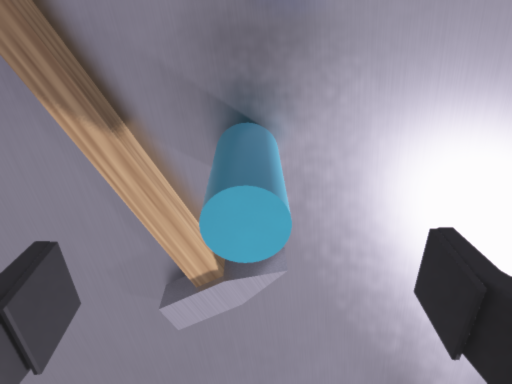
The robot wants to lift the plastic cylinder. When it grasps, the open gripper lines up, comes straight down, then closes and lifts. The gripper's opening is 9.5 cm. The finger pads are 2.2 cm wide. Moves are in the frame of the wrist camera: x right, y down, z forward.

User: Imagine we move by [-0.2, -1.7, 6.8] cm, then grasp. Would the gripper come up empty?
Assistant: No
